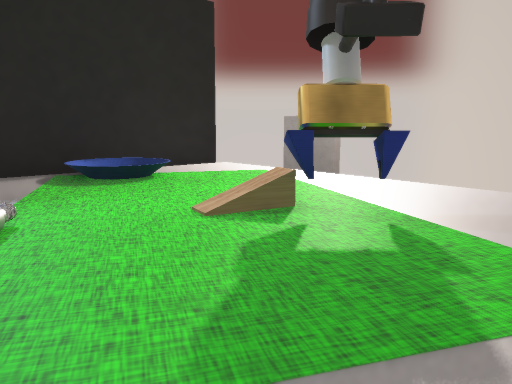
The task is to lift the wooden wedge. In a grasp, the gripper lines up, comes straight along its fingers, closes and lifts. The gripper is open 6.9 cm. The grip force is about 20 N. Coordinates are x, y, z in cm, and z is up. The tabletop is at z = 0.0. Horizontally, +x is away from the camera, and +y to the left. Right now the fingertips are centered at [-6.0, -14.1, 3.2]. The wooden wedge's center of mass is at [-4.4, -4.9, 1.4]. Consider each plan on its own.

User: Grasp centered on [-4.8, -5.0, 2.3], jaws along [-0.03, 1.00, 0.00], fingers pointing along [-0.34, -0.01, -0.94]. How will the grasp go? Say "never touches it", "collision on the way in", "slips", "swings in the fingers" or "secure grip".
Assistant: collision on the way in

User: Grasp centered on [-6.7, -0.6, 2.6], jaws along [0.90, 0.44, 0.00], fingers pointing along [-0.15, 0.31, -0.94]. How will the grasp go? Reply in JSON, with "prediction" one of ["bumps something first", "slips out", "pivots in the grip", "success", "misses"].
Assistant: {"prediction": "misses"}

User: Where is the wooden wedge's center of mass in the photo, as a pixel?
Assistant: [257, 194]

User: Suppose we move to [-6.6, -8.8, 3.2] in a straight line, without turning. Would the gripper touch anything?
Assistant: No.

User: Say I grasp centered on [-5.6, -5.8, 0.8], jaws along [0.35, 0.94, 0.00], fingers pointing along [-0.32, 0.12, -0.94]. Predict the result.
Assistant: A finger hits the wooden wedge on the way in.

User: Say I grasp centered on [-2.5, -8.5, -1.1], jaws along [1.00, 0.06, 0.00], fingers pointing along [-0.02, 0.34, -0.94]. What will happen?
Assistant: A finger hits the table on the way in.

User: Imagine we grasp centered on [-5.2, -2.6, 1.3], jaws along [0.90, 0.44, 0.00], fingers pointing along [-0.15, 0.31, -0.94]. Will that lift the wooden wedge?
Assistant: Yes.

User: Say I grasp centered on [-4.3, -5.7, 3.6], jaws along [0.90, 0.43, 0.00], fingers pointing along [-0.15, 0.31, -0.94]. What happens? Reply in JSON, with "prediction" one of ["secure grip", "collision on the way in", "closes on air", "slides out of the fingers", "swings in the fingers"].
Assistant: {"prediction": "closes on air"}

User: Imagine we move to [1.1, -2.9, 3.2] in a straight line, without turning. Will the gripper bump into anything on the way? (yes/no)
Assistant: yes
